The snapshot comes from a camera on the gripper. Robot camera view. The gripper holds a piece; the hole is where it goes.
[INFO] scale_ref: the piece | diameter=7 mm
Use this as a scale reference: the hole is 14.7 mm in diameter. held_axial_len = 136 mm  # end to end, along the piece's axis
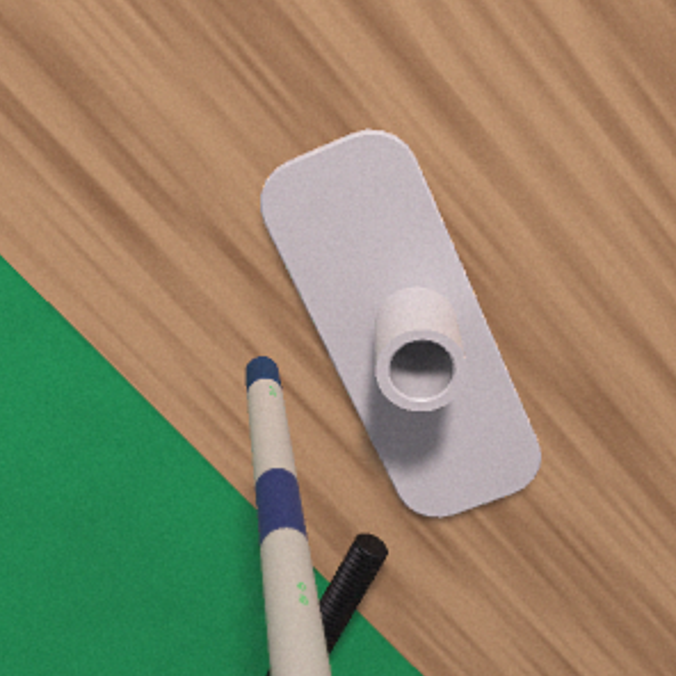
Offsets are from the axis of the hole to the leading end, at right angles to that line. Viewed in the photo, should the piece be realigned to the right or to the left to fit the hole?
Right
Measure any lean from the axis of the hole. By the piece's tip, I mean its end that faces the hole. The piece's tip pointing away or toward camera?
away
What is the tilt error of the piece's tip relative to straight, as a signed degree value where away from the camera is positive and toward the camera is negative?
+6°
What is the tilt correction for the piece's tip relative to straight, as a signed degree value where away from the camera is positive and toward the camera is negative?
-6°
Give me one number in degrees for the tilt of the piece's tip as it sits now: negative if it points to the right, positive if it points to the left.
+8°
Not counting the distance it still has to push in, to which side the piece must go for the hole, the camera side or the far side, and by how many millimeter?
To the far side, 9.1 mm.
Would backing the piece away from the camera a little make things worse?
No
